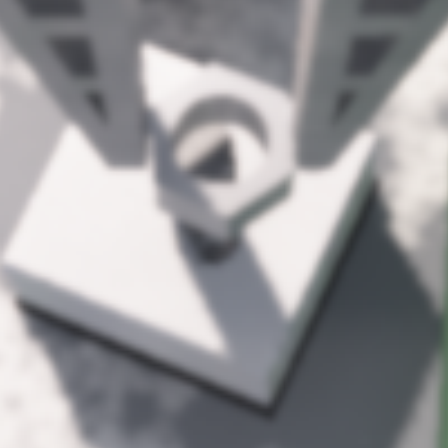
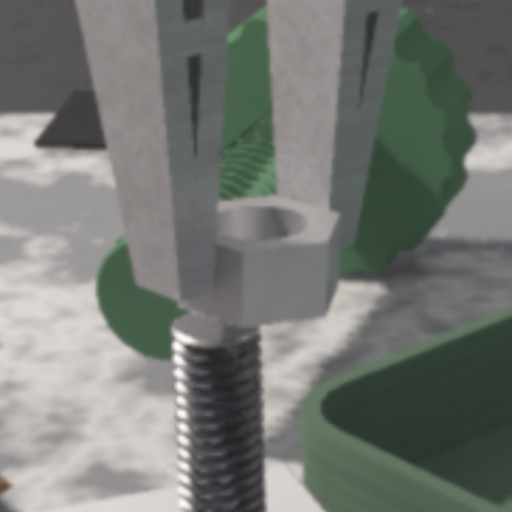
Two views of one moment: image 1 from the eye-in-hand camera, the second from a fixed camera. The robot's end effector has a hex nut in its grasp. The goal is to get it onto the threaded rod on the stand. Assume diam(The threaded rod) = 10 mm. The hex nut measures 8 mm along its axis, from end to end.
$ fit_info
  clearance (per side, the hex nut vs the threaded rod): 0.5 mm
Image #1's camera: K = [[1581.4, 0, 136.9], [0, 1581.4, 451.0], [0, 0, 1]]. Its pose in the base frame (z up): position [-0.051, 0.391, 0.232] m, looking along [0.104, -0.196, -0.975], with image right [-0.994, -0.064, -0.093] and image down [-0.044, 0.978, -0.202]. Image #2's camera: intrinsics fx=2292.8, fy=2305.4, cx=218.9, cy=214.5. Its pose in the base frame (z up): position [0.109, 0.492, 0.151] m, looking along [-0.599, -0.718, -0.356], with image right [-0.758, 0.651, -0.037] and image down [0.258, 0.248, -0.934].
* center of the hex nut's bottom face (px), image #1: [220, 167]
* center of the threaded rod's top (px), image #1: [195, 150]
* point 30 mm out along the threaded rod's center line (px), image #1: [178, 36]
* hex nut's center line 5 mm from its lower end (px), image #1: [220, 151]
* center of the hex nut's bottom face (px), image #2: [258, 297]
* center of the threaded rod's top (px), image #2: [216, 324]
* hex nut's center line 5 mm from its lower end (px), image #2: [259, 253]
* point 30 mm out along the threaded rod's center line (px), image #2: [205, 56]
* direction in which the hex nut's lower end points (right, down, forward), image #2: [0.00, 0.95, 0.32]
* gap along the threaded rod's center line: 3.1 mm
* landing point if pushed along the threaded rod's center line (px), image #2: [259, 324]
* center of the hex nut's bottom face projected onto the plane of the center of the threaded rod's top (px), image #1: [221, 177]
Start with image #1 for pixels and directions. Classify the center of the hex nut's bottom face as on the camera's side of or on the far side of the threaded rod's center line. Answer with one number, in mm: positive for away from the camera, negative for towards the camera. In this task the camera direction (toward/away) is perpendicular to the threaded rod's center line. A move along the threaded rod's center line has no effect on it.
-3.9
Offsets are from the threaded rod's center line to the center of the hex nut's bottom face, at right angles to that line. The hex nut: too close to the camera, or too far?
Too close
